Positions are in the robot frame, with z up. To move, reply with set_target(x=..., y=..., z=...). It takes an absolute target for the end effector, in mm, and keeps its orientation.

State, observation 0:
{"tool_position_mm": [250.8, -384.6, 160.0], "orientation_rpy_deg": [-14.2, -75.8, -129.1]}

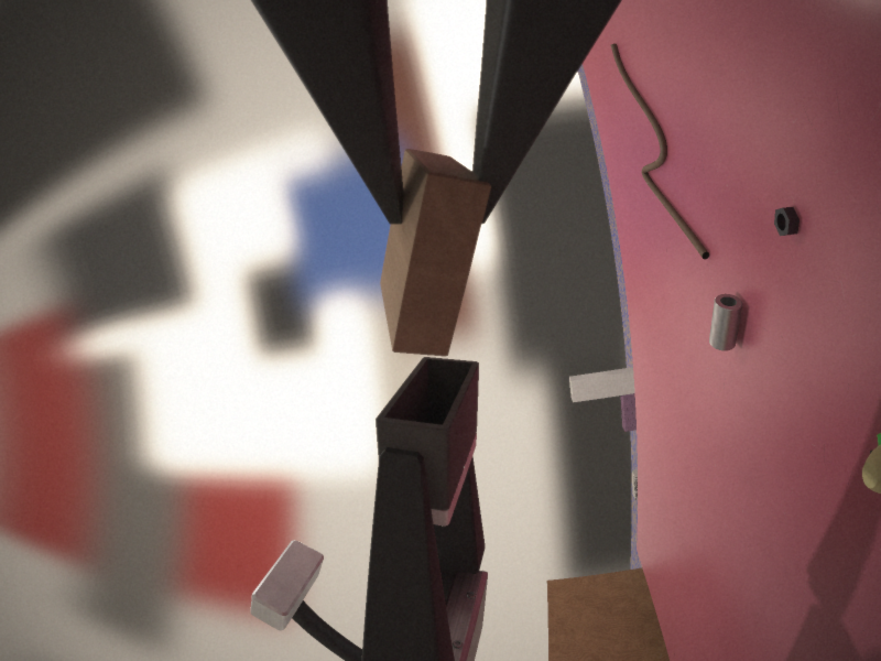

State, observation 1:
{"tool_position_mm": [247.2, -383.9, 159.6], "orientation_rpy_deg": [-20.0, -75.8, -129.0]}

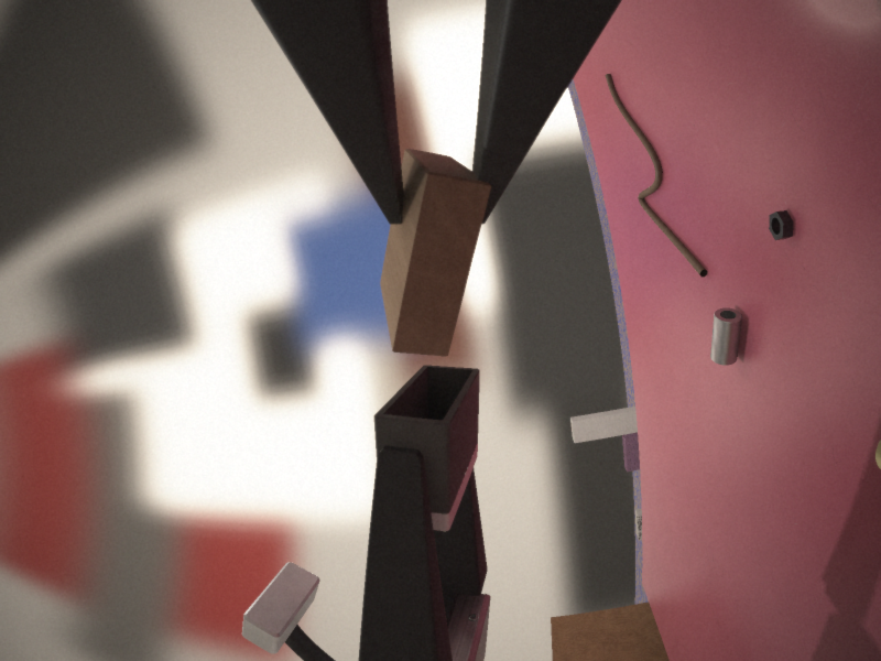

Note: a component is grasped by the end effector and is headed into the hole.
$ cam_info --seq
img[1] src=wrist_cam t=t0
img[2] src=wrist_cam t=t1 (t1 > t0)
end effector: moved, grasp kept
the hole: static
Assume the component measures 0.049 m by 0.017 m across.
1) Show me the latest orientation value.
[-20.0, -75.8, -129.0]
